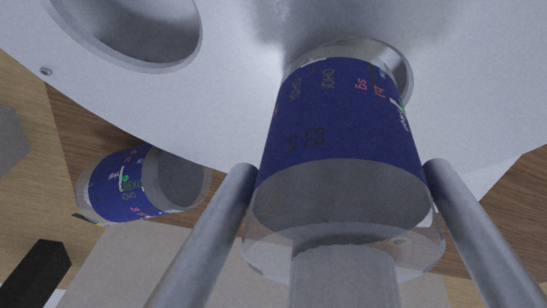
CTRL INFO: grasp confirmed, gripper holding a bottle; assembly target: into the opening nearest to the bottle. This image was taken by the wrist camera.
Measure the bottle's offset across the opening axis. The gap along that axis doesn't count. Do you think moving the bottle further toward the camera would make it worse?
Yes
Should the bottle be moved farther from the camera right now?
Yes
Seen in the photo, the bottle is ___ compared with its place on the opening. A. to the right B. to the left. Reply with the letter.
B
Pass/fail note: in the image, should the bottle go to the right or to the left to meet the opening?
To the right
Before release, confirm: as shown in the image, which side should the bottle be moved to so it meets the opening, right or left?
Right
